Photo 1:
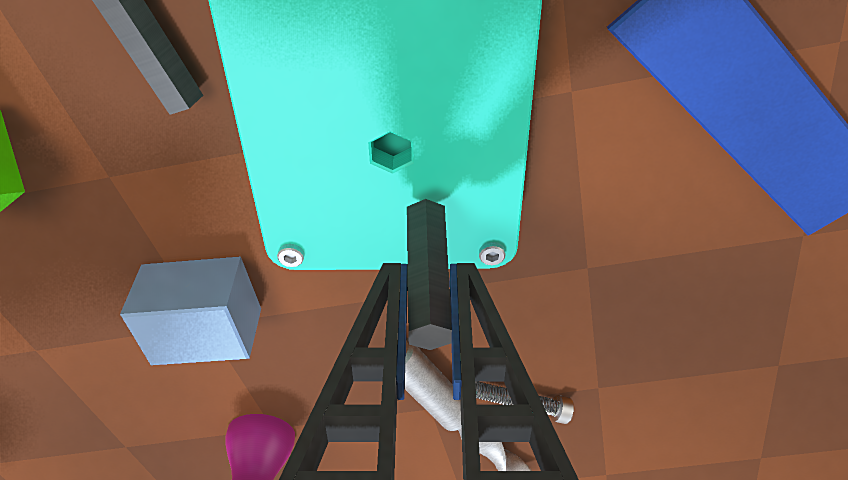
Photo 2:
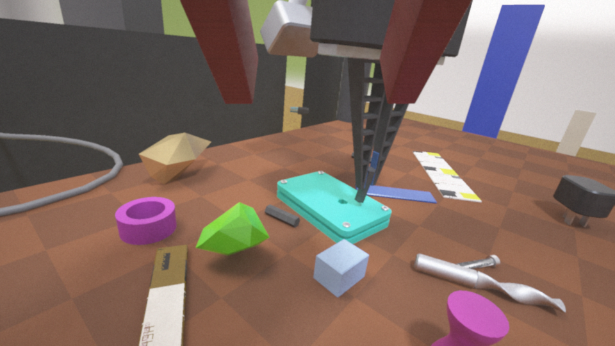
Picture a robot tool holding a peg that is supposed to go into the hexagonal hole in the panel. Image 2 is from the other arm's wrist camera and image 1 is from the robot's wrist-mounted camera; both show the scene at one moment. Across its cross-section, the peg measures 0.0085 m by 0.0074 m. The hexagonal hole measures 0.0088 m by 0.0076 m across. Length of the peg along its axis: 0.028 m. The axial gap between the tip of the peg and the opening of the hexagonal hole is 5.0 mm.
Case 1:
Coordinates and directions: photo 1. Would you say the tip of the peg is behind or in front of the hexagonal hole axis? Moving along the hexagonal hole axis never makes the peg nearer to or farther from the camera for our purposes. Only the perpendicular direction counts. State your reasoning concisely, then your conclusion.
Photo 1: tip at [425, 213], hexagonal hole at [391, 152]
Photo 2: tip at [359, 199], hexagonal hole at [342, 201]
Let g be the gap along the axis, d the offset away from photo 1's camera, and s the offset to the right in photo 1
s ≈ 7.0 mm
In photo 1 it looks 11.2 mm out along the axis: 0.58 g + 0.82 d - 0.04 s = 11.2
In photo 2 it looks 3.4 mm out along the axis: 0.88 g - 0.33 d + 0.34 s = 3.4
Solving: g = 5.1 mm, d = 10.4 mm
Final answer: Behind

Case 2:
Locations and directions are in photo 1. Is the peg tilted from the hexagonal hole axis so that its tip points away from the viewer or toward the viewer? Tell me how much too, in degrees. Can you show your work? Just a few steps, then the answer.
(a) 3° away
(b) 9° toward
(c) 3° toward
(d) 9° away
Tip at [425, 213]
20 mm back along its center line: [428, 298]
If it were straight, that would be at [425, 287]
The difference has a component of 11.9 px away from the viewer
At about 3.92 px/mm, that's 11.9 / 3.92 = 3.0 mm
Its rear end leans asin(3.0 / 20) = 9° that way, so its tip points toward the viewer
Final answer: b

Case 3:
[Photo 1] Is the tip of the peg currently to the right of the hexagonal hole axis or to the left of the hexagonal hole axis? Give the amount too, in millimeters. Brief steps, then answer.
Tip at [425, 213], hexagonal hole at [391, 152]
Gap along the axis ≈ 5.0 mm
Pushed straight in, it lands at [425, 197]
Its miss has a component of 35.9 px to the right
Scale that way ≈ 5.11 px/mm
Offset = 35.9 / 5.11 = 7.0 mm
Final answer: 7.0 mm right

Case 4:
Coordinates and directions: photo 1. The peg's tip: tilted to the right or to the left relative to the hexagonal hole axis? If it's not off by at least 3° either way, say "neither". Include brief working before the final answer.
Tip at [425, 213]
20 mm back along its center line: [428, 298]
If it were straight, that would be at [425, 287]
The difference has a component of 4.2 px to the right
At about 5.66 px/mm, that's 4.2 / 5.66 = 0.7 mm
Its rear end leans asin(0.7 / 20) = 2° that way, so its tip points to the left
Final answer: neither

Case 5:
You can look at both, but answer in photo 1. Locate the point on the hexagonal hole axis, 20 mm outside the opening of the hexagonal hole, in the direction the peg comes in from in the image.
[386, 221]

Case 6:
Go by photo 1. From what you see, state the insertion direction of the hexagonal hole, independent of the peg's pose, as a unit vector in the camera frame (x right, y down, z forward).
[0.00, -0.67, 0.74]

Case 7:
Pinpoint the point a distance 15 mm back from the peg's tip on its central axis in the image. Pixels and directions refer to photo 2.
[365, 184]

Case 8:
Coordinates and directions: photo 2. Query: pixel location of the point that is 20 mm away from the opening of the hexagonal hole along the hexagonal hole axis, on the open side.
[346, 178]

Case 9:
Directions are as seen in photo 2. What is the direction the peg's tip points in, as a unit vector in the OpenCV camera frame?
[-0.21, 0.85, 0.48]

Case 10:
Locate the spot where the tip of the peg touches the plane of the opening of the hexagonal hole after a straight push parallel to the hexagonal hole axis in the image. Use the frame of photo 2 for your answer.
[358, 205]
